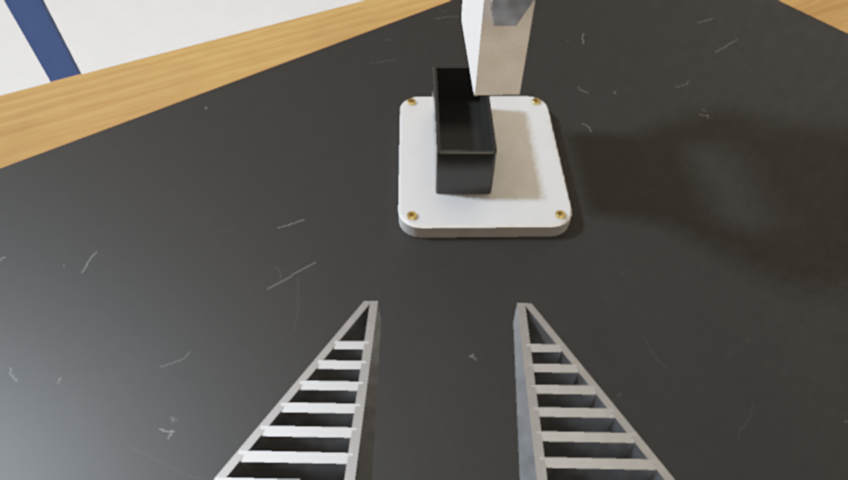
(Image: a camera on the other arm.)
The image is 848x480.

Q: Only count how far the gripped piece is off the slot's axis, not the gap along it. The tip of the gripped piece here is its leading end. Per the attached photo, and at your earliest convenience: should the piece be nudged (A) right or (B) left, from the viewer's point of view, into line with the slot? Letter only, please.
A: B

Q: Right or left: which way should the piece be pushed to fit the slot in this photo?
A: It should be pushed to the left.

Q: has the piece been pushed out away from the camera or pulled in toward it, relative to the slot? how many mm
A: pushed out away from the camera, 2 mm

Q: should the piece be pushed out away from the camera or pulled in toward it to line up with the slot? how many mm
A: pulled in toward the camera, 2 mm

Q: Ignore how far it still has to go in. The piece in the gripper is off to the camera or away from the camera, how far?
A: Away from the camera, 2 mm.

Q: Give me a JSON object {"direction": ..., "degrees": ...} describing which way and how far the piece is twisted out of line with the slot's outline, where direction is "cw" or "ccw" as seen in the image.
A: {"direction": "ccw", "degrees": 2.1}
